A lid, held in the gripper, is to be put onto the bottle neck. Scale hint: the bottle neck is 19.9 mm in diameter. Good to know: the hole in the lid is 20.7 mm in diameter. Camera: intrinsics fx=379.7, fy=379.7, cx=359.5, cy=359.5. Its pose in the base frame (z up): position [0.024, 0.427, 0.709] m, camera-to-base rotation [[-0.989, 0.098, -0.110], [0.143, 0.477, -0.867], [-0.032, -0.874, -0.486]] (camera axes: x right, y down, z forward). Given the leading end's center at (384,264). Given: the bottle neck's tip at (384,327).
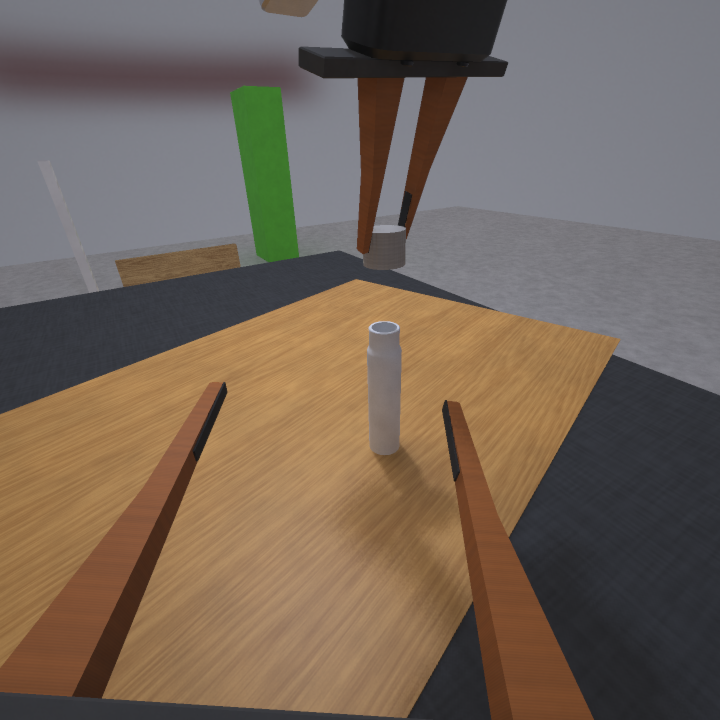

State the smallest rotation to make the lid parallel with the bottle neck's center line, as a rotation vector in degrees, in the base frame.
[0, 0, 0]
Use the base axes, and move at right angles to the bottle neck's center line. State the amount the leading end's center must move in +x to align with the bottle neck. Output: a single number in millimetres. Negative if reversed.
0.0
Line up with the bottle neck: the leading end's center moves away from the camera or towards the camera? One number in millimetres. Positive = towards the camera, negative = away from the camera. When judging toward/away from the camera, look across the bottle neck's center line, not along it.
-0.1
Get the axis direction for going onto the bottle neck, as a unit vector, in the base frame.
[0.00, 0.00, -1.00]
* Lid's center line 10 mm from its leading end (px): (384,246)
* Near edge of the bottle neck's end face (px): (384,333)
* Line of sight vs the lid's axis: 75.0°
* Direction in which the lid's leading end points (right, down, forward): [0.03, 0.87, 0.49]
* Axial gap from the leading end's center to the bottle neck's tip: 40.4 mm
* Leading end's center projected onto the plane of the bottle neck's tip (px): (384,327)
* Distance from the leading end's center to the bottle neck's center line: 0.1 mm
